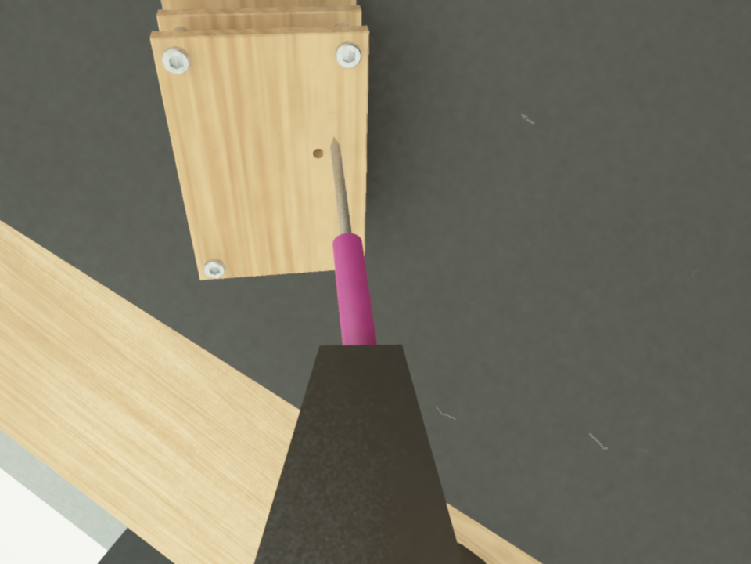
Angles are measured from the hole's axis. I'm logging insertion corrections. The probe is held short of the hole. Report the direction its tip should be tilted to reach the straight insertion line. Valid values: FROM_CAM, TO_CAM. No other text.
FROM_CAM
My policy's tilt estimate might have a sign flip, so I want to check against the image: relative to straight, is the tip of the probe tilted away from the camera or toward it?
The tip is tilted toward the camera.
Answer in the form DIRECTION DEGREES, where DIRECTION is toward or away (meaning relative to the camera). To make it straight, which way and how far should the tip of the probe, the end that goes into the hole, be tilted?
away 7.7
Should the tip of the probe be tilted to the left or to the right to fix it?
The tip should be tilted to the left.
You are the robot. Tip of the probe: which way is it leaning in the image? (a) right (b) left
a
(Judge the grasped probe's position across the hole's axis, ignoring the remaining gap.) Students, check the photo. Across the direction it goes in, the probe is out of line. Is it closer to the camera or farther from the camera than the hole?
Closer
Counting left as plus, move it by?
5.2 mm
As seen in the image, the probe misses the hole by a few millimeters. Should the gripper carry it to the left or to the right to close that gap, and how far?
To the left, 5.2 mm
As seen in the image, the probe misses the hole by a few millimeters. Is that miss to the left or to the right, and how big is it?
To the right, 5.2 mm
